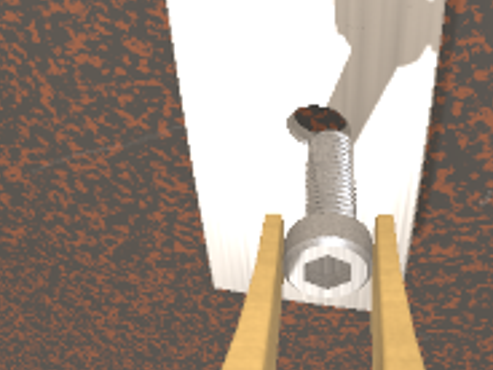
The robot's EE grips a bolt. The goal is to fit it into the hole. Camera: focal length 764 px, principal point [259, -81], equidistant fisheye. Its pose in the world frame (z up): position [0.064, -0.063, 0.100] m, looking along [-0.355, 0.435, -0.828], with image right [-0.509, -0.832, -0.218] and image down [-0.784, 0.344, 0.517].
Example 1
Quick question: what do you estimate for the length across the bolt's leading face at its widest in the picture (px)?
46
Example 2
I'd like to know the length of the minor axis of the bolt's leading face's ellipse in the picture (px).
36
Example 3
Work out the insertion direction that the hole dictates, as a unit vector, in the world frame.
[0.00, 0.00, -1.00]
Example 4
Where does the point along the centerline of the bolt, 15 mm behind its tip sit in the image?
[329, 208]
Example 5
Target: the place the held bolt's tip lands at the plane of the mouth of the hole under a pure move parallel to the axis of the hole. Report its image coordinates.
[331, 143]
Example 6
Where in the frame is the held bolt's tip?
[330, 147]
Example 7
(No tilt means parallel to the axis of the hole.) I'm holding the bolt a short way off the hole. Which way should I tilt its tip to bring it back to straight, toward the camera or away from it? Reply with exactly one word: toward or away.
toward
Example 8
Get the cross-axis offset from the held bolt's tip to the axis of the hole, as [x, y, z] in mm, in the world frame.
[4.0, 0.4, 0.0]
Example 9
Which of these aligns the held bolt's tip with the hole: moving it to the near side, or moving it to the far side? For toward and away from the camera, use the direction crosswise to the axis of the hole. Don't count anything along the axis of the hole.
Near side
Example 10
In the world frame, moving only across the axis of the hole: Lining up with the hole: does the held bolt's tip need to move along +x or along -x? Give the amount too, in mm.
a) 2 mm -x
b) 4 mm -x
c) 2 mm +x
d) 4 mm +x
d
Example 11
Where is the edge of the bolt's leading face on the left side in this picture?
[307, 144]
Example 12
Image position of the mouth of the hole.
[318, 128]
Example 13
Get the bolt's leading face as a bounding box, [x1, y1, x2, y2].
[307, 129, 354, 165]
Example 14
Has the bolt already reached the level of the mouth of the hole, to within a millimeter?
Yes
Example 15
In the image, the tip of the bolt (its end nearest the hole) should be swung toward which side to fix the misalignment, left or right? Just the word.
right
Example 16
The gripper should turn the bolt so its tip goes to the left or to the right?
So the tip goes to the right.
